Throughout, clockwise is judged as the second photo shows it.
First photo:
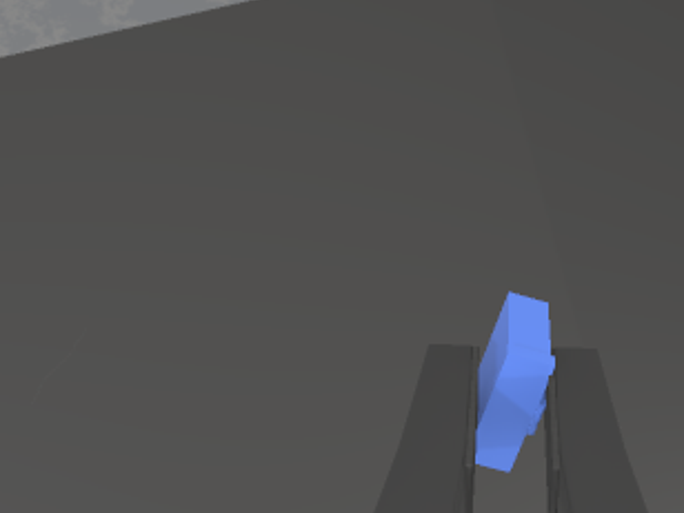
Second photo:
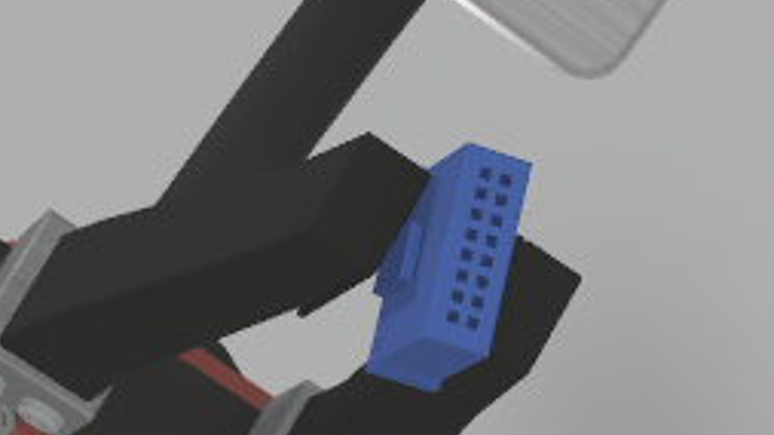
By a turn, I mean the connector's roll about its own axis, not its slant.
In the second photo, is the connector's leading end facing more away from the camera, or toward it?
toward
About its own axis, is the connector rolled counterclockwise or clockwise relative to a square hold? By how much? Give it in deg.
counterclockwise, 17 deg
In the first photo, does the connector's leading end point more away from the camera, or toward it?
away
